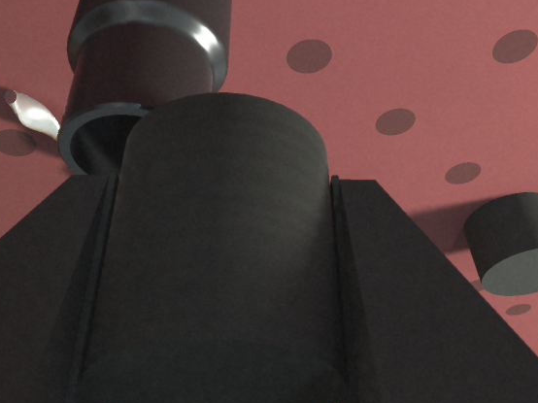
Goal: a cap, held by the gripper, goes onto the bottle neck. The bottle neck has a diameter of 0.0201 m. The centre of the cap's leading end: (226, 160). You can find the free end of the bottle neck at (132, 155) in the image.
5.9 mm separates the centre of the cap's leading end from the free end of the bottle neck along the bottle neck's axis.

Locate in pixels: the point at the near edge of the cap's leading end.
(241, 91)

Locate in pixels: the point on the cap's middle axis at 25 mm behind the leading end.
(216, 365)

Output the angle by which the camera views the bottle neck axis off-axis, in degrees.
53 degrees

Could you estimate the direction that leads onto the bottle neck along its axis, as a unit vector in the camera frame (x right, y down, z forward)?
[0.00, -0.76, 0.65]

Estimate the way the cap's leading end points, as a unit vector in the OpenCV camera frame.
[0.00, -0.76, 0.65]

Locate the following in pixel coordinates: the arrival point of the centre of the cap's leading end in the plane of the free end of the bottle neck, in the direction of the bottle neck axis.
(228, 124)

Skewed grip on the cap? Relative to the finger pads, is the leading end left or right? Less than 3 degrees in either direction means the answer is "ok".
ok

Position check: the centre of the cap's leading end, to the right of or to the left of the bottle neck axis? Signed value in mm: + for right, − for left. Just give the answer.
12.0

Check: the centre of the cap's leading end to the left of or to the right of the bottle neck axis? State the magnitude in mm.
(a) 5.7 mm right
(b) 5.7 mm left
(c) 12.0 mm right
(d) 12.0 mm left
c

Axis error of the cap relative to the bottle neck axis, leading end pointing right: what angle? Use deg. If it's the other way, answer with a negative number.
0

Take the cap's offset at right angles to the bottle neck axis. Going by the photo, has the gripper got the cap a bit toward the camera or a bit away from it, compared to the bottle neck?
A bit toward the camera, 8.7 mm.

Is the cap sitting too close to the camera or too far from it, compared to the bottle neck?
Too close

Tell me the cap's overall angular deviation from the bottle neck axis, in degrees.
0 degrees
